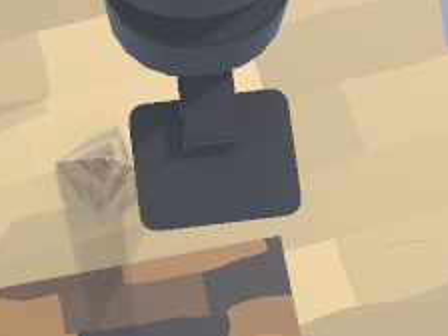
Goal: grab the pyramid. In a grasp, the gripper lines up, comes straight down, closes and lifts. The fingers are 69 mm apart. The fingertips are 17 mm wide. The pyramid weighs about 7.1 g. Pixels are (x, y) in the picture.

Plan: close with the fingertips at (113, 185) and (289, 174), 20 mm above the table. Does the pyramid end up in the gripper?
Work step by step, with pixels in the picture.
Way in: a finger hits the pyramid at (107, 161).
Answer: No
